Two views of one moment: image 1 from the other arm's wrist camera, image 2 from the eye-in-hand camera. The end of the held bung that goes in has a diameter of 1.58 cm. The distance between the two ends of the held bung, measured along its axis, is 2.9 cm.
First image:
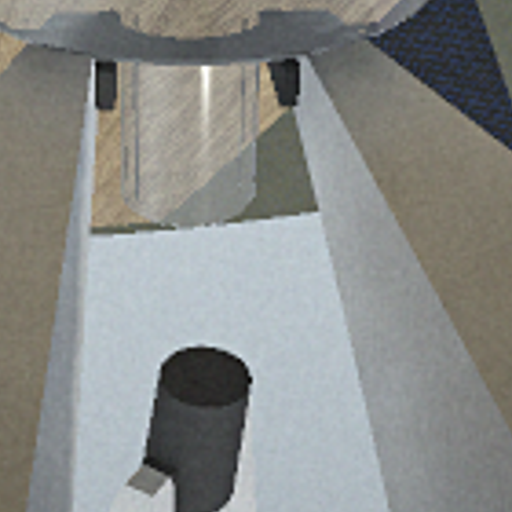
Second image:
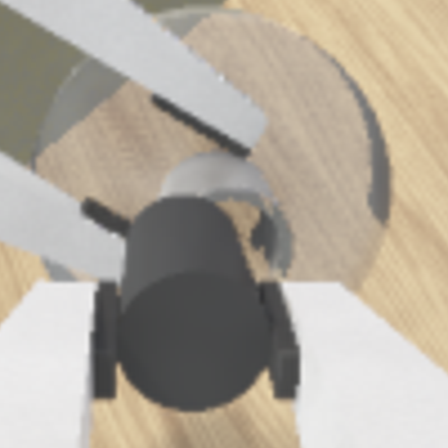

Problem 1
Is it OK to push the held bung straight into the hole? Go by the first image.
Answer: Not yet. Swing the held bung's back end 5° right and 2° closer to the camera, pivoting on its leading end. Shift the held bung 4 mm left and 12 mm farther from the camera. Then push it straight in.
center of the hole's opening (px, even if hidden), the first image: (187, 192)
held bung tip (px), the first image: (205, 376)
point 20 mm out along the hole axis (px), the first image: (186, 292)
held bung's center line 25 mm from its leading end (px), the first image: (189, 470)
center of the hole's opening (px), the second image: (229, 251)
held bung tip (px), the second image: (182, 247)
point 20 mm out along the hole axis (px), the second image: (241, 289)
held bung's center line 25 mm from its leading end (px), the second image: (191, 328)
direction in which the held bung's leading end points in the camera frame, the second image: [0.01, -0.18, 0.98]
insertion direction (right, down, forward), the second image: [0.01, -0.09, 1.00]
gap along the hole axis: 29 mm
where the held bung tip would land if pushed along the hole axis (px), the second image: (173, 197)
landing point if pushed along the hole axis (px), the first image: (210, 234)

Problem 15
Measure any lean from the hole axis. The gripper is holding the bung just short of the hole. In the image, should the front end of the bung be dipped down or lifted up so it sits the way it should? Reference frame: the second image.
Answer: down

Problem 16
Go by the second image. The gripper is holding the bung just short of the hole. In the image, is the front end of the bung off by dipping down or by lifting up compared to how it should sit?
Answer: up

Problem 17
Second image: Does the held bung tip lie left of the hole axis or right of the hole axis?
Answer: left
